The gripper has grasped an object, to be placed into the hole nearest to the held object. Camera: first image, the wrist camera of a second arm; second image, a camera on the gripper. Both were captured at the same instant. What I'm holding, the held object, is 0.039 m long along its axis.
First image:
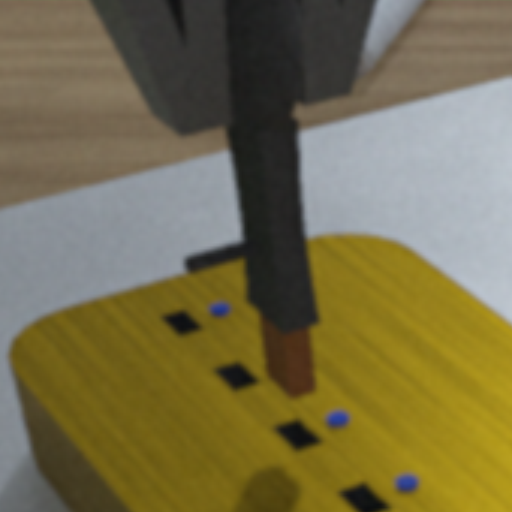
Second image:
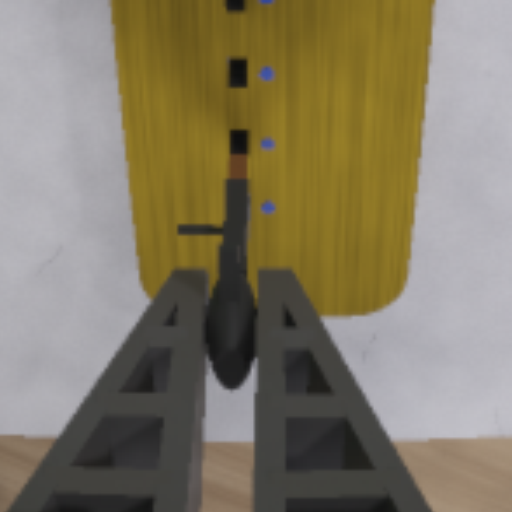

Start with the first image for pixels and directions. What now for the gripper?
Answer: It's lined up and straight, so push it straight in.
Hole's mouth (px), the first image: [297, 434]
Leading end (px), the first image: [291, 384]
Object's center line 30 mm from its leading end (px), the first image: [251, 47]
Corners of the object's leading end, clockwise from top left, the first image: [266, 377], [292, 369], [317, 392], [291, 400]
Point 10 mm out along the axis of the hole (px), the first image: [285, 337]
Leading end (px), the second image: [238, 165]
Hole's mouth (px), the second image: [239, 142]
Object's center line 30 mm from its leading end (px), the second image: [232, 317]
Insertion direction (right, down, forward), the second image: [0.00, -0.57, 0.82]
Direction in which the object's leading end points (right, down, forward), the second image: [0.00, -0.57, 0.82]
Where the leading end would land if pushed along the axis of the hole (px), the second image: [239, 143]
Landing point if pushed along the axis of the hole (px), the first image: [297, 435]
